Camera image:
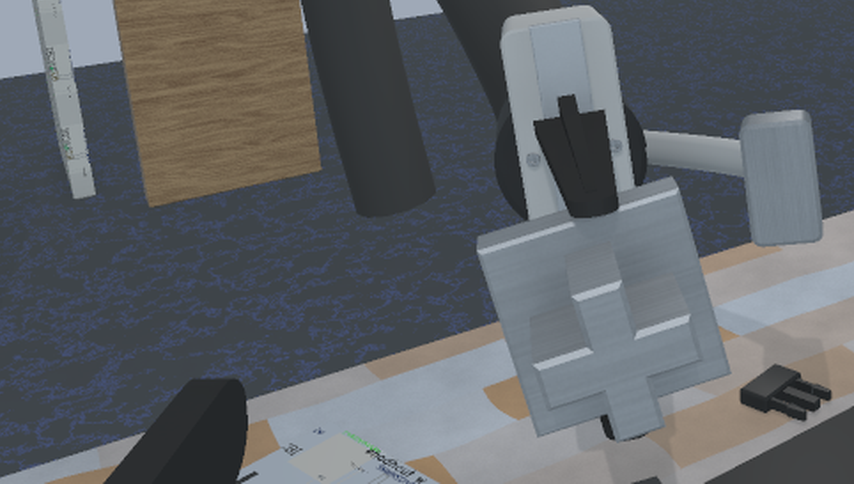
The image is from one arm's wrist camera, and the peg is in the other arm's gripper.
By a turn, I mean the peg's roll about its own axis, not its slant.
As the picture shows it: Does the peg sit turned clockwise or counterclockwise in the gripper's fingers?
Counterclockwise

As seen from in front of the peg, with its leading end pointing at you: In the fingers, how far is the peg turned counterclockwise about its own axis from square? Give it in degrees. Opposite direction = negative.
+8
